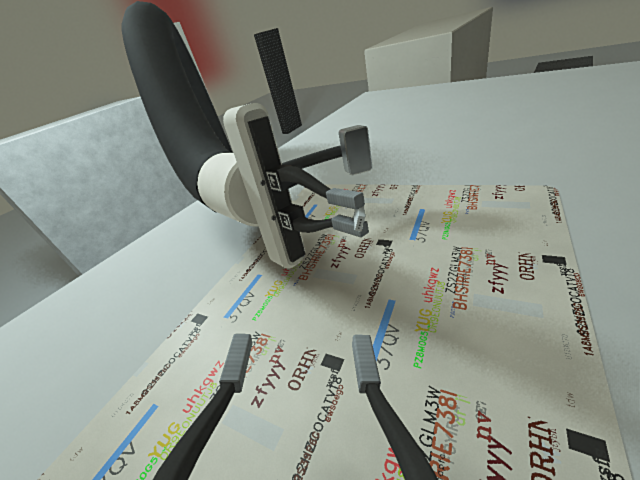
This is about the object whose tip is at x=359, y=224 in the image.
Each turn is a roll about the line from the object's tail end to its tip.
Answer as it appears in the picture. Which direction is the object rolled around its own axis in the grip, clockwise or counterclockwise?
clockwise

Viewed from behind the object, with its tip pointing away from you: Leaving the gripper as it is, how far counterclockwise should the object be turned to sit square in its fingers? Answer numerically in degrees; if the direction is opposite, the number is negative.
-21

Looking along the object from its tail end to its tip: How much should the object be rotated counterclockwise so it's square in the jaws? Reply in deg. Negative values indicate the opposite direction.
-21
